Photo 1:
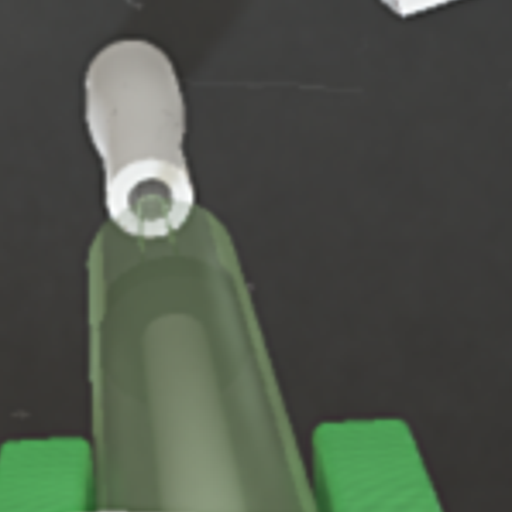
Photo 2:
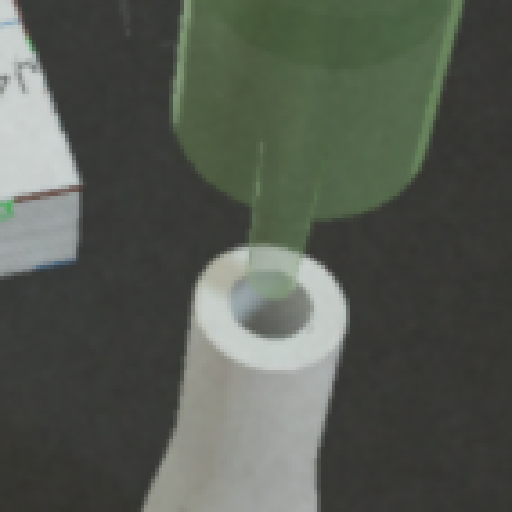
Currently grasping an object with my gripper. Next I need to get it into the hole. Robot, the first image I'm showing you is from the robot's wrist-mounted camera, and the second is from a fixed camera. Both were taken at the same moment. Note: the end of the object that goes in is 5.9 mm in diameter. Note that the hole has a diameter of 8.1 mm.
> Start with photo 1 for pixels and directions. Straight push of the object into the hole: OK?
Yes. It's lined up and straight, so slide it straight in.
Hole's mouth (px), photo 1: [150, 199]
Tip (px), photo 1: [151, 206]
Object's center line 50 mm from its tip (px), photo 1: [176, 354]
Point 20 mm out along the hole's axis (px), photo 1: [158, 247]
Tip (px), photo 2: [271, 278]
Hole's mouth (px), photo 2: [270, 304]
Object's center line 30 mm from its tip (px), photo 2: [308, 68]
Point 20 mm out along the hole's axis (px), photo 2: [294, 173]
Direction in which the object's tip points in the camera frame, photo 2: [0.03, 0.71, 0.71]
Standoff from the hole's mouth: 4.2 mm
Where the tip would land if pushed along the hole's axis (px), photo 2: [266, 304]
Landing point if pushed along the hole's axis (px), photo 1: [150, 197]
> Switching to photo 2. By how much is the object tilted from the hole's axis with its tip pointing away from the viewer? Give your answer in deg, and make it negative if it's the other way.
0
